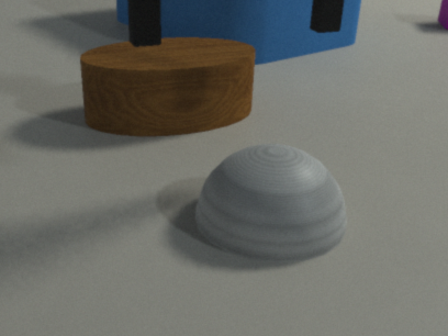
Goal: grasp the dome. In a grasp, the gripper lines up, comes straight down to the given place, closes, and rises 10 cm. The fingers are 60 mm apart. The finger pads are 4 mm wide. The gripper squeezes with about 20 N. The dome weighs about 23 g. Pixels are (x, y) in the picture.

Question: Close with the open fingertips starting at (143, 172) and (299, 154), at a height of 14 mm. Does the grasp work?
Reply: No
